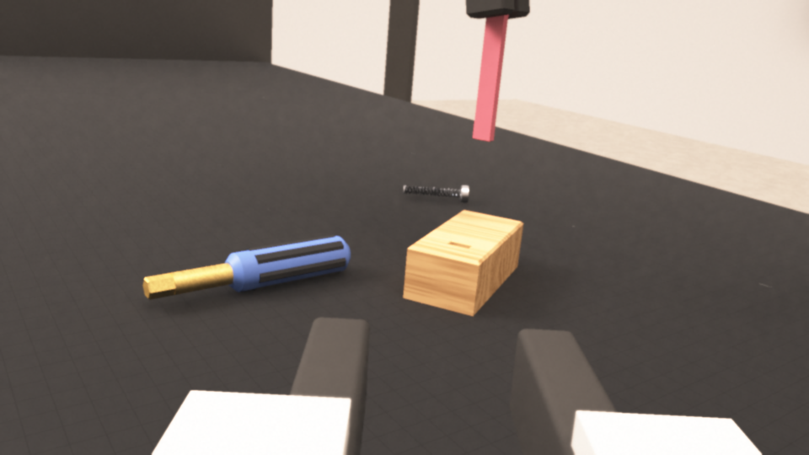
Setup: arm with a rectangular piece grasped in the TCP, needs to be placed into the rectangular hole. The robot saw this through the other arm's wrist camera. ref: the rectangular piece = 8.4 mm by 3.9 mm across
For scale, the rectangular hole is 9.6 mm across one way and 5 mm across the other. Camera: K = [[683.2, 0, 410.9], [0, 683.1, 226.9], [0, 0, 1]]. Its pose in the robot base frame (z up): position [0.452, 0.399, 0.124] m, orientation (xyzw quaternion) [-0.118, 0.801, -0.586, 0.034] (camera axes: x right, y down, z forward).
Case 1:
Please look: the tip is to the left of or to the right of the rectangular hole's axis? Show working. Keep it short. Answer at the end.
Tip at (483, 139), rectangular hole at (460, 244)
Gap along the axis ≈ 44.6 mm
Pushed straight in, it lands at (471, 235)
Its miss has a component of 10.5 px to the right
Scale that way ≈ 2.22 px/mm
Offset = 10.5 / 2.22 = 4.7 mm
Final answer: right
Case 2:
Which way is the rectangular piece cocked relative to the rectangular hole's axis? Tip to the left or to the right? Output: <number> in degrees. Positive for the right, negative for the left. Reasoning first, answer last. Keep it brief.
Tip at (483, 139)
50 mm back along its center line: (496, 21)
If it were straight, that would be at (496, 21)
The difference has a component of 0.3 px to the left
At about 2.39 px/mm, that's 0.3 / 2.39 = 0.1 mm
Its top leans asin(0.1 / 50) = 0° that way
Final answer: 0
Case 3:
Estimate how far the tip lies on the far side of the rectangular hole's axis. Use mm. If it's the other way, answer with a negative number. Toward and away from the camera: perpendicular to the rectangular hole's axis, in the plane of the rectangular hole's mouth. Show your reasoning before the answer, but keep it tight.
Tip at (483, 139), rectangular hole at (460, 244)
Gap along the axis ≈ 44.6 mm
Pushed straight in, it lands at (471, 235)
Its miss has a component of 10.6 px further from the camera
Scale that way ≈ 0.71 px/mm
Offset = 10.6 / 0.71 = 14.9 mm
Final answer: +14.9
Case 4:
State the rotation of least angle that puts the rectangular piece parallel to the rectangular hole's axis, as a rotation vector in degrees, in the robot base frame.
[-2, 0, 0]
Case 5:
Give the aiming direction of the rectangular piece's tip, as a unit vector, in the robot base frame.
[-0.01, 0.03, -1.00]
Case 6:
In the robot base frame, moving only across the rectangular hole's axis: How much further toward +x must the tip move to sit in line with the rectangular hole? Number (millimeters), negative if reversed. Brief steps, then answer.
Move to the right ≈ -4.7 mm, along [-0.99, -0.12, 0.00]
Move further from the camera ≈ -14.9 mm, along [0.12, -0.99, 0.00]
x: -4.7 × -0.99 + -14.9 × 0.12 = 2.9 mm
Final answer: +2.9
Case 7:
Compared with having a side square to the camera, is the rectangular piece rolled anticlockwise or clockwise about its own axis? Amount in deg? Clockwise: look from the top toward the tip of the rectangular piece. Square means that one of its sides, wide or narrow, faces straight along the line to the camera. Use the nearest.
clockwise, 29°
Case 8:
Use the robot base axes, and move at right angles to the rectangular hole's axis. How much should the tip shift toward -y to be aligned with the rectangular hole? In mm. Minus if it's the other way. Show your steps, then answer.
Move to the right ≈ -4.7 mm, along [-0.99, -0.12, 0.00]
Move further from the camera ≈ -14.9 mm, along [0.12, -0.99, 0.00]
y: -4.7 × -0.12 + -14.9 × -0.99 = 15.3 mm
Final answer: -15.3
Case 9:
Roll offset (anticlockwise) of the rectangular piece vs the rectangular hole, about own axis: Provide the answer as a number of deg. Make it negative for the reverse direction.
-12
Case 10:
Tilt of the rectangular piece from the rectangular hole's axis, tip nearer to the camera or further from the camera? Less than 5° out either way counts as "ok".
ok
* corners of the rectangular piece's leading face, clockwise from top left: (472, 138), (476, 137), (493, 140), (489, 141)
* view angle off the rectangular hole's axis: 71°
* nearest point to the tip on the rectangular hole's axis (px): (471, 144)
